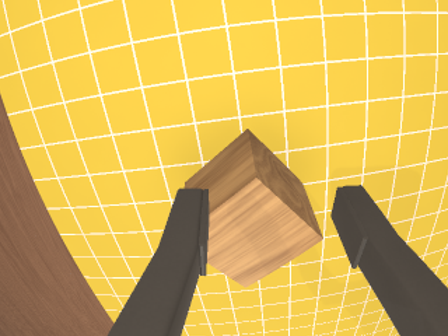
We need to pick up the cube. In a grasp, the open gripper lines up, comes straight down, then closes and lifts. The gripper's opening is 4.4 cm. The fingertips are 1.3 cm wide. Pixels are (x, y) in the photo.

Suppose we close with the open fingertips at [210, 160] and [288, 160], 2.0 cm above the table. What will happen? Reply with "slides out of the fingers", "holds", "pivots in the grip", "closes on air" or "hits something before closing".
slides out of the fingers
